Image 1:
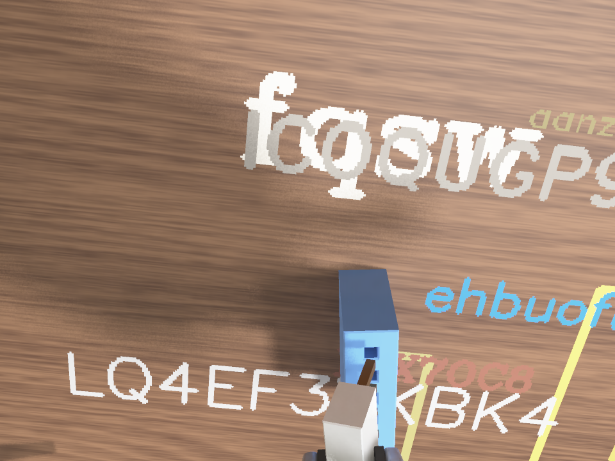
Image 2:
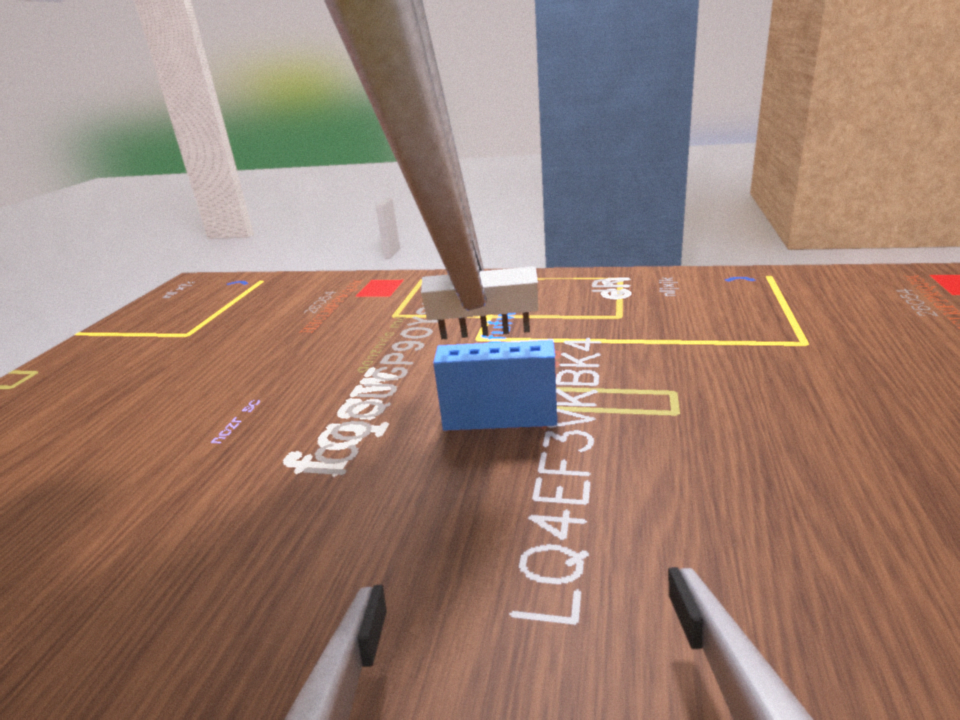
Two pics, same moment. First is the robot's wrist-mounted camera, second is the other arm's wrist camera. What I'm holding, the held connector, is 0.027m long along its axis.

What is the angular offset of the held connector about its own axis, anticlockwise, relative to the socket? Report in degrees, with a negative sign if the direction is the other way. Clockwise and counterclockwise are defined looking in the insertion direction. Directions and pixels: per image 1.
2.8

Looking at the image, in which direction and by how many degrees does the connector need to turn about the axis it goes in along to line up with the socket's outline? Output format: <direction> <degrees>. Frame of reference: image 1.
clockwise 2.8

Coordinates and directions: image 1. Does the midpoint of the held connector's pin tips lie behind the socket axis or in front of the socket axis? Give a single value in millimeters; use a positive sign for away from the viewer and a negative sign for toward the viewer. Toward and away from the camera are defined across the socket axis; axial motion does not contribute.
-2.8

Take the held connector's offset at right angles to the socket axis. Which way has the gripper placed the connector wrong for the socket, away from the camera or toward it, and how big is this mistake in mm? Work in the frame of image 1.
Toward the camera, 2.8 mm.

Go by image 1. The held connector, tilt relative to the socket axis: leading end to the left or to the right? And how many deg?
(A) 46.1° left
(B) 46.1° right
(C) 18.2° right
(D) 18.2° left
C
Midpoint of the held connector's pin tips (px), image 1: (373, 410)
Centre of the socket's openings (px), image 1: (370, 398)
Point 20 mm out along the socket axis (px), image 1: (377, 454)
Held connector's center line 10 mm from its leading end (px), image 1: (364, 437)
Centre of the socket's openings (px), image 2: (494, 350)
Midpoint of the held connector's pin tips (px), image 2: (485, 333)
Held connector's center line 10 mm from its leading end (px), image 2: (483, 314)
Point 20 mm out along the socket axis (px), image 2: (490, 303)
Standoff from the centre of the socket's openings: 7.4 mm
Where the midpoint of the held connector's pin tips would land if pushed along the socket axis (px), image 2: (487, 350)
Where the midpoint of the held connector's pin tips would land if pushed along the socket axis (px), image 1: (371, 391)

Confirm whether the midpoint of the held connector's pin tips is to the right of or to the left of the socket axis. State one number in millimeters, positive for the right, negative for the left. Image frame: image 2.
-2.8

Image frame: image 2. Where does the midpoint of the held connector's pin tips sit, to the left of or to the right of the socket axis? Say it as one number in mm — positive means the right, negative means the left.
-2.8
